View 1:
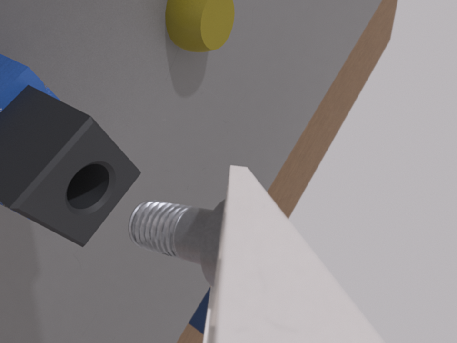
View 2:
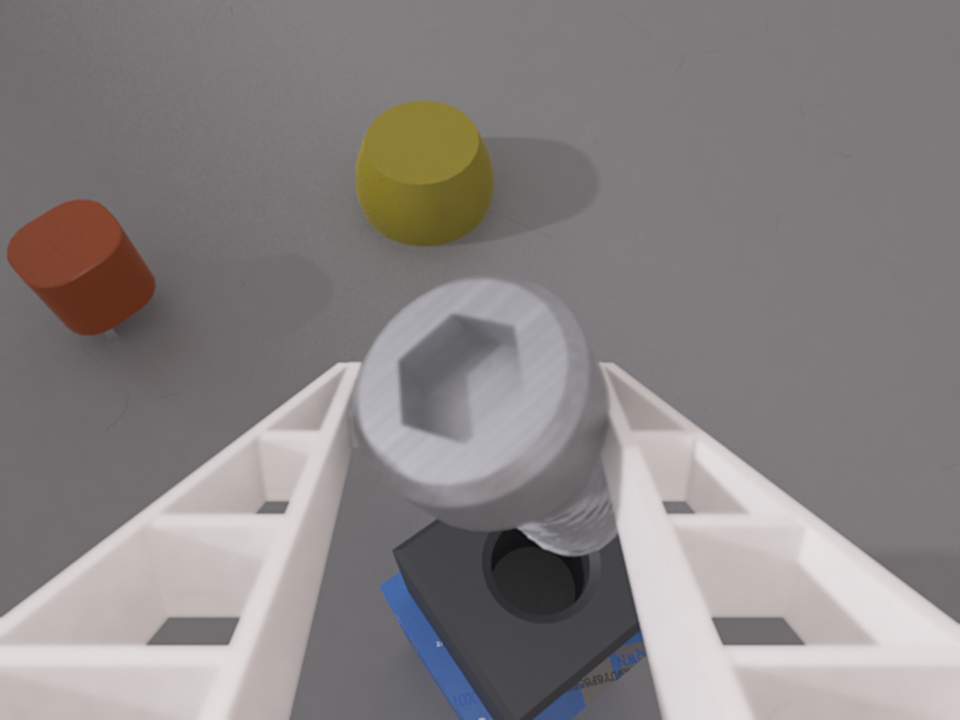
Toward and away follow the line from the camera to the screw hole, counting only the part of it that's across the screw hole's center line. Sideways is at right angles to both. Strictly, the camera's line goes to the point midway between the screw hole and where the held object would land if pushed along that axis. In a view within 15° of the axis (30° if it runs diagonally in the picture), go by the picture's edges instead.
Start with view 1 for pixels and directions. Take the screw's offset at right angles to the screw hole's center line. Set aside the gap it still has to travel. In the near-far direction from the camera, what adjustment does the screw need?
Move it nearer the camera.
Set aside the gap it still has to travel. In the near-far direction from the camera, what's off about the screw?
It's too far from the camera.
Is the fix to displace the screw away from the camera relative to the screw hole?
No
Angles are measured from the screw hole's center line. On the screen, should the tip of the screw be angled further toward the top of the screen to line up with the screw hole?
Yes
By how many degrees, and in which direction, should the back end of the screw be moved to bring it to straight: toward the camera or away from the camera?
17°, away from the camera
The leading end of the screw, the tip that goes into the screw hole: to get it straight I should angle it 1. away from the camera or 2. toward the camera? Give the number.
2
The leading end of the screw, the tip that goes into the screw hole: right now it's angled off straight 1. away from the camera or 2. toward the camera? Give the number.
1
